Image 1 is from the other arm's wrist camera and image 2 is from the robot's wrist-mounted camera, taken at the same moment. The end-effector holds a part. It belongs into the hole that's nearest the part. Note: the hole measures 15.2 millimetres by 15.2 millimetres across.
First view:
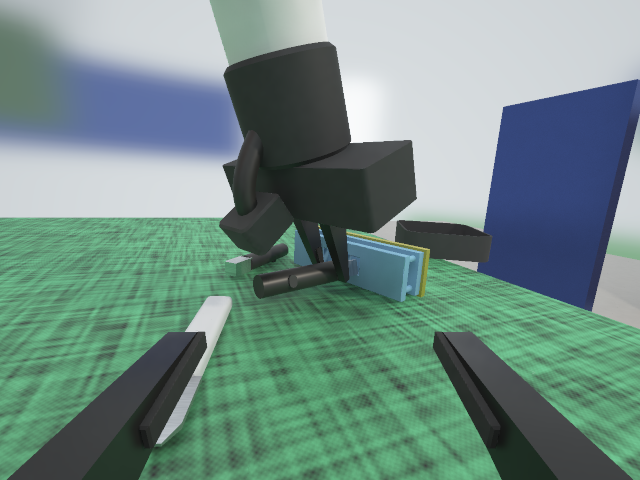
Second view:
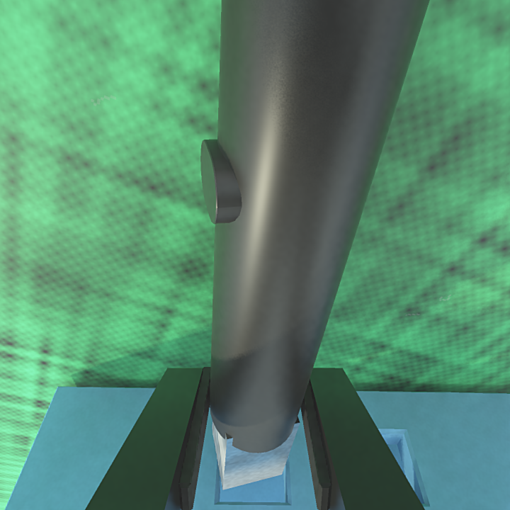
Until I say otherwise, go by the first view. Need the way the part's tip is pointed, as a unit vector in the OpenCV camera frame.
[0.76, -0.09, 0.65]

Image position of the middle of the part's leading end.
(352, 267)

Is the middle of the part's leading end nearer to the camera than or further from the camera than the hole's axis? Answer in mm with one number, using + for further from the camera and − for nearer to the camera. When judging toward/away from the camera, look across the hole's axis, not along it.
-1.0

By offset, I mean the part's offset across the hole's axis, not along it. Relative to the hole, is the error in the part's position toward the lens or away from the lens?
Toward the lens

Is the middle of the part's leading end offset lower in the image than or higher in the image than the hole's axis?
Lower

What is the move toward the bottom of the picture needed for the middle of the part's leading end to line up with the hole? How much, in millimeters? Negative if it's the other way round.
-2.2

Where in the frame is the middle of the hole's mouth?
(352, 264)

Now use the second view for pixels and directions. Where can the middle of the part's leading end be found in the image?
(245, 452)

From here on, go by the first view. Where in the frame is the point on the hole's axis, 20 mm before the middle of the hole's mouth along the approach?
(337, 268)

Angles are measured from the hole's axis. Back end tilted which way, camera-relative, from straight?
Away from the camera.

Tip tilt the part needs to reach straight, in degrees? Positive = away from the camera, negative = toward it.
+3.0°

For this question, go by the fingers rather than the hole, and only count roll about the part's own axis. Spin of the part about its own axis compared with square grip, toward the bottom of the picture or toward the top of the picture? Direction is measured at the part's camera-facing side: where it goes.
Up

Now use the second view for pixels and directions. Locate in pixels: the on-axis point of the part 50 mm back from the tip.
(269, 309)

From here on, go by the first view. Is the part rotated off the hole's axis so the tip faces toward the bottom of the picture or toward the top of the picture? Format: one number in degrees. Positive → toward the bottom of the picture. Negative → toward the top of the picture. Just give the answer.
1.4

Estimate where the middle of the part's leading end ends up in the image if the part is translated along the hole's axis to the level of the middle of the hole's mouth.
(353, 266)

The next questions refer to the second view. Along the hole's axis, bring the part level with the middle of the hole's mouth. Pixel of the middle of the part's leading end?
(245, 455)

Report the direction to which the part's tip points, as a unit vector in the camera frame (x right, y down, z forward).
[-0.09, 0.75, 0.65]

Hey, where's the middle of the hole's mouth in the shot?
(253, 463)

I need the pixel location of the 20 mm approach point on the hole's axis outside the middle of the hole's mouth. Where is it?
(255, 423)

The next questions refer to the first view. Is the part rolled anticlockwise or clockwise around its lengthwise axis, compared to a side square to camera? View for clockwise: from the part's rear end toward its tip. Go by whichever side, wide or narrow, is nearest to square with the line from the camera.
Clockwise

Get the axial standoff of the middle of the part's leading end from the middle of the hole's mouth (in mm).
2.2 mm

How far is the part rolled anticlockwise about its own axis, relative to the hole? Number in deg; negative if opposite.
14.8

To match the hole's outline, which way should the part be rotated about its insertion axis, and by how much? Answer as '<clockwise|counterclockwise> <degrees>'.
clockwise 14.8

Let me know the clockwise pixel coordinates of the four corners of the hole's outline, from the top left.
(346, 254), (359, 258), (358, 274), (345, 270)

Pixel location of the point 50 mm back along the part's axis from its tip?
(308, 276)

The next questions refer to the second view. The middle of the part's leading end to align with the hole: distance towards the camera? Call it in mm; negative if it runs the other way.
1.6

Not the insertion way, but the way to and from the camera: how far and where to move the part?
1.6 mm closer to the camera

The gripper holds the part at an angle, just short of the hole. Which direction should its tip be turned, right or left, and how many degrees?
Right, 3.3 degrees
